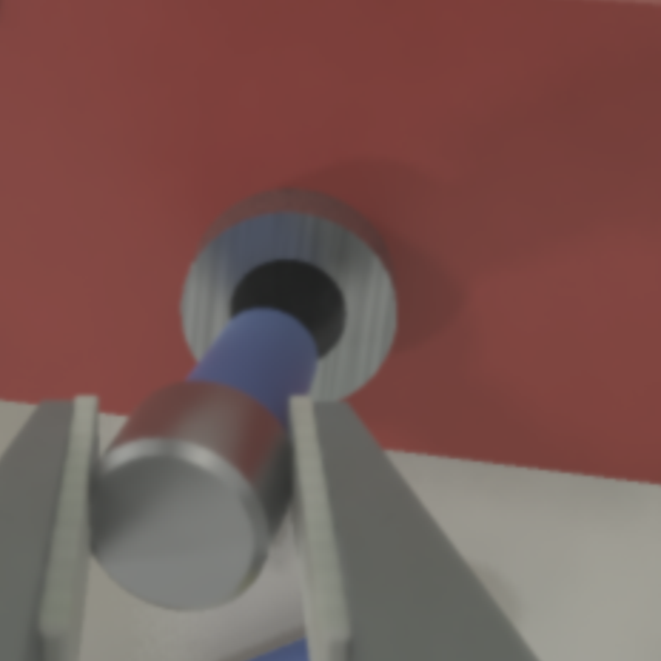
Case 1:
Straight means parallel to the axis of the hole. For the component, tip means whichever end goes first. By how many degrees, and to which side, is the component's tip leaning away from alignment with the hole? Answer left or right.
9 degrees, right
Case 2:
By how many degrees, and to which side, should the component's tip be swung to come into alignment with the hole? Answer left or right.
9 degrees, left
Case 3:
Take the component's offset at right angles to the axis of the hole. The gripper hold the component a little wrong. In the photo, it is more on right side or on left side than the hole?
Left side
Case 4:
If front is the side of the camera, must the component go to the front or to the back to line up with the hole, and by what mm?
To the front, 1.8 mm.
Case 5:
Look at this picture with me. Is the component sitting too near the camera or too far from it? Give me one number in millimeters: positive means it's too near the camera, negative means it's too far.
-1.8 mm
